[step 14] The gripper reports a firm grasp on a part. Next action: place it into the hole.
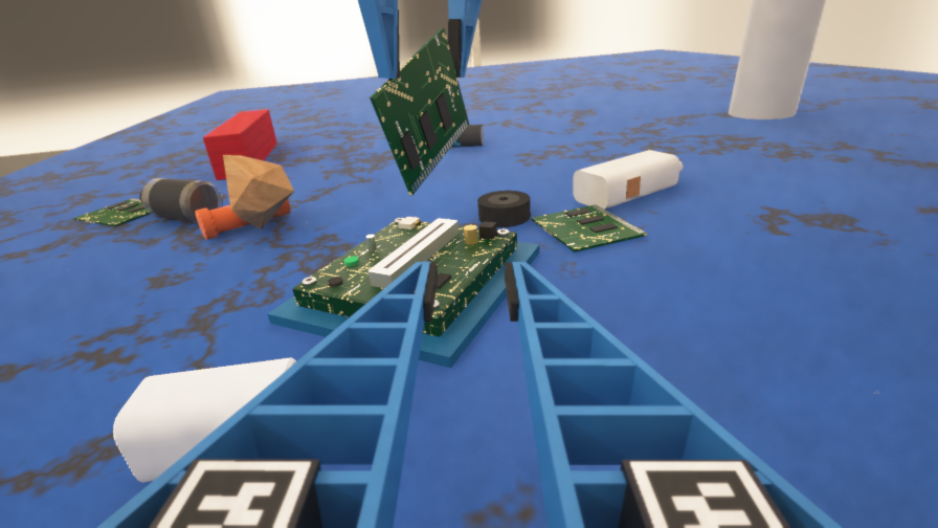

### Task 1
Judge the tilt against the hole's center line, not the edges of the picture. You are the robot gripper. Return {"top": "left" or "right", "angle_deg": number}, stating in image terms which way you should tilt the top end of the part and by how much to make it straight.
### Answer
{"top": "right", "angle_deg": 11}
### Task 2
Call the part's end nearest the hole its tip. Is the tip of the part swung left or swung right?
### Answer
It's swung right.
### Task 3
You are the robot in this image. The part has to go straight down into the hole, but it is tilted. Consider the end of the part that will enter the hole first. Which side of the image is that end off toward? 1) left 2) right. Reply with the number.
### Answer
2
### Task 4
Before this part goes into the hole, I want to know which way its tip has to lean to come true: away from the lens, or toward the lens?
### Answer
Toward the lens
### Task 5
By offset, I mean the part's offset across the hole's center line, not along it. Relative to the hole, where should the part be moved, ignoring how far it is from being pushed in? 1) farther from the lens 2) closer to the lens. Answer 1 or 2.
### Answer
2
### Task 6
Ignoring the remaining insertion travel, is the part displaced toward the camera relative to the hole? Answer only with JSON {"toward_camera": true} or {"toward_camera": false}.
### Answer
{"toward_camera": false}
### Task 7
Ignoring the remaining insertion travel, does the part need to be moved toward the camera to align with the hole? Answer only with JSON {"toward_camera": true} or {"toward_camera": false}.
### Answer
{"toward_camera": true}
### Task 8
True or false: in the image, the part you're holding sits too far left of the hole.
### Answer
False
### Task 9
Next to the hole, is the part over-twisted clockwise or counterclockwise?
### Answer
clockwise
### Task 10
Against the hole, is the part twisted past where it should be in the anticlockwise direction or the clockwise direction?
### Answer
clockwise
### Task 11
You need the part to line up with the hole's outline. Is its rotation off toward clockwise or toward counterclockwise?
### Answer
It's off toward clockwise.
